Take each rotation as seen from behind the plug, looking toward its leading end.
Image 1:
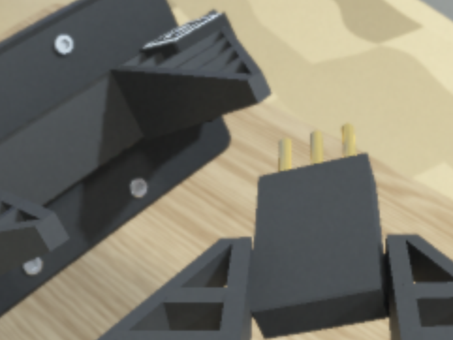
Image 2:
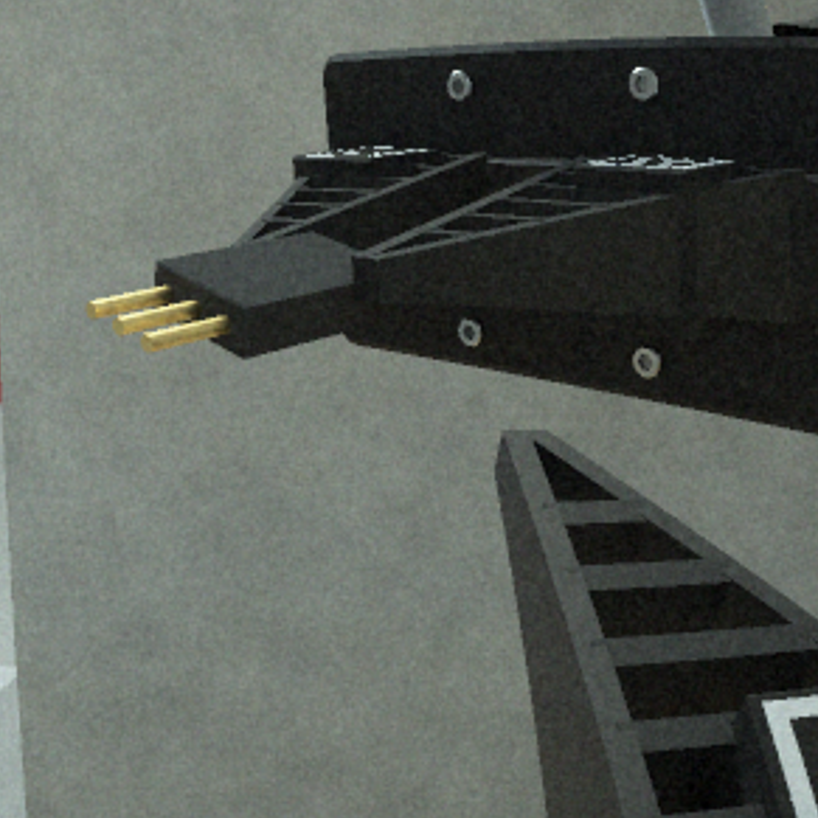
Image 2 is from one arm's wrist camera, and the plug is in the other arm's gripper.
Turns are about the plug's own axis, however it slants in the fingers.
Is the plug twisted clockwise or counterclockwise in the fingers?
counterclockwise
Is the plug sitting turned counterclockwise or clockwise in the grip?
counterclockwise
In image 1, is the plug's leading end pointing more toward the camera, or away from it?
away
